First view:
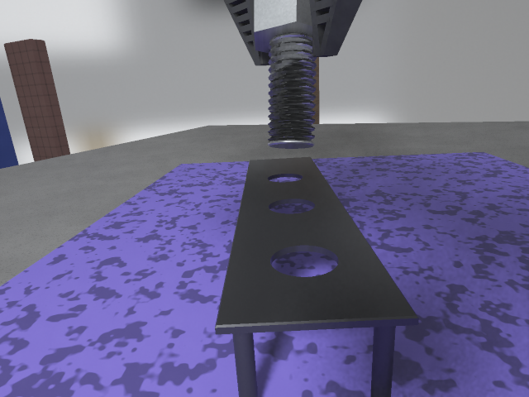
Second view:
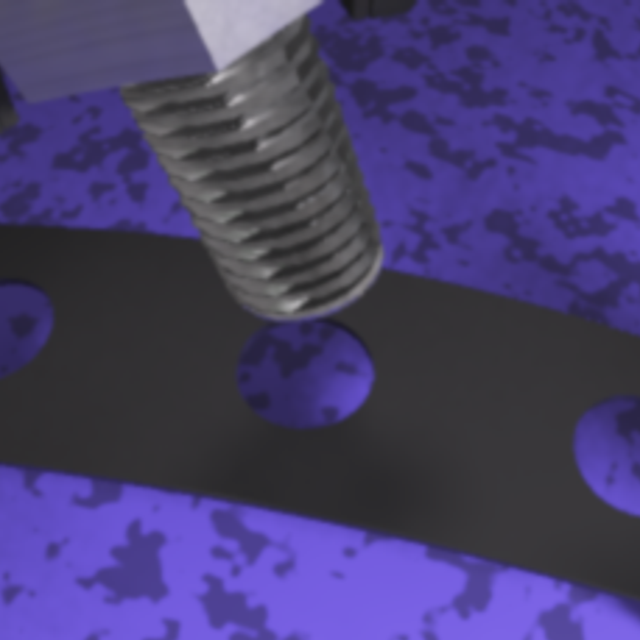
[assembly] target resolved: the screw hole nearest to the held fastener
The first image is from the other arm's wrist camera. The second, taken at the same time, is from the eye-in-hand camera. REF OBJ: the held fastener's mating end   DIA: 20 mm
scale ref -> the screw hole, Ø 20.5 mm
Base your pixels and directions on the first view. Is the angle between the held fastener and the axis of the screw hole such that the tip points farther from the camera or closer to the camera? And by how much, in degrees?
16° closer
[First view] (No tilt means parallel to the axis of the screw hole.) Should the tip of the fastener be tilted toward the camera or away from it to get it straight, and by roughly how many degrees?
Away from the camera, 16°
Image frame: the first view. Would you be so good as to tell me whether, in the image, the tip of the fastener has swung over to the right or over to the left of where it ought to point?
It has swung 3° over to the left.
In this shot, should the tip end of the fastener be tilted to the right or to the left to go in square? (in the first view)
It should be tilted to the right.
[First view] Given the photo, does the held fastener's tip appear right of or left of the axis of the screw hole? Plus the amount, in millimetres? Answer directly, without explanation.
1 mm right
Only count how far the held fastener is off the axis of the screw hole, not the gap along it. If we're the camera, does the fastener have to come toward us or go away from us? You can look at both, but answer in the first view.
away from us
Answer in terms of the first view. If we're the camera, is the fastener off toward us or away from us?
toward us
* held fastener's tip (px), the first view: (291,146)
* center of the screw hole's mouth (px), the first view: (291,205)
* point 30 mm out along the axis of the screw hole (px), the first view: (289,137)
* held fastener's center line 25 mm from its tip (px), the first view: (292,85)
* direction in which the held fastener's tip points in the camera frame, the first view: [-0.01, 1.00, 0.04]
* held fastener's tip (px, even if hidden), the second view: (307,266)
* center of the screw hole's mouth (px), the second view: (304,369)
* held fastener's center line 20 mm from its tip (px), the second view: (257,152)
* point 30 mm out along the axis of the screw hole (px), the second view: (299,252)
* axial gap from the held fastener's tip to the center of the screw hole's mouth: 26 mm
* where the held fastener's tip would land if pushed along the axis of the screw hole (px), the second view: (311,366)
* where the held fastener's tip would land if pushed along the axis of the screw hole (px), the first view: (293,206)
